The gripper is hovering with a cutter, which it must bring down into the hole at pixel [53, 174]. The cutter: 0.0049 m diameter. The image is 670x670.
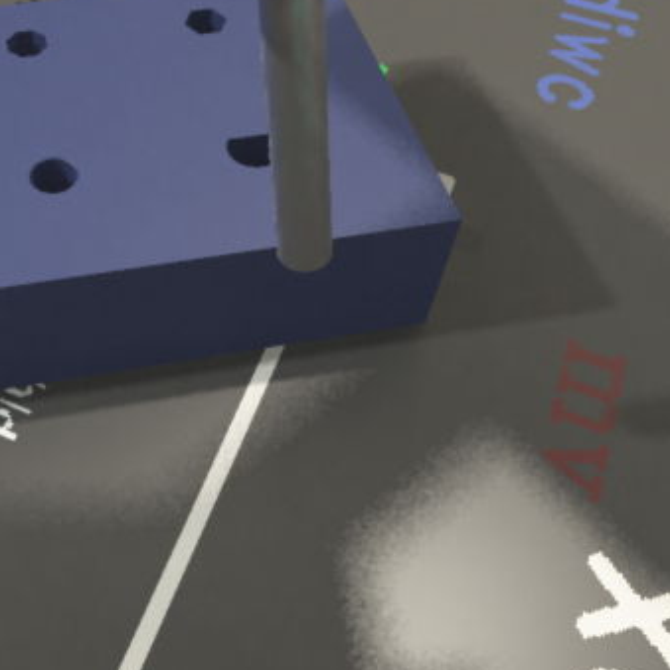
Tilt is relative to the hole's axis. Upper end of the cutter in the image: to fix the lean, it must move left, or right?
right
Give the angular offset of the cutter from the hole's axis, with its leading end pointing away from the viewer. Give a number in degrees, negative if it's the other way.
-4.4
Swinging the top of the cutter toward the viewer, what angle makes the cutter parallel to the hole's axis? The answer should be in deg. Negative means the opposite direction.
4.4
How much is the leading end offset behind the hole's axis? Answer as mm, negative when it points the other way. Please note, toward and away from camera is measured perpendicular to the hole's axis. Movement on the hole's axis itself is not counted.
-22.5
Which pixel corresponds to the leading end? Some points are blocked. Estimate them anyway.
(305, 255)
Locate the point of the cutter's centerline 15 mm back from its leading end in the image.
(298, 131)
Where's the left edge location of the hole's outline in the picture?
(30, 173)
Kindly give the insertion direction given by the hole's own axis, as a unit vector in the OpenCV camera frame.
[0.02, 0.68, 0.74]
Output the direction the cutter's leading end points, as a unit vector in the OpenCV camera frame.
[0.17, 0.73, 0.66]
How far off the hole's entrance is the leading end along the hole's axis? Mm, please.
14.7 mm
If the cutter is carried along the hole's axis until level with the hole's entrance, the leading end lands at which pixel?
(286, 346)
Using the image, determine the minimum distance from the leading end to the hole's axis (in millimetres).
34.6
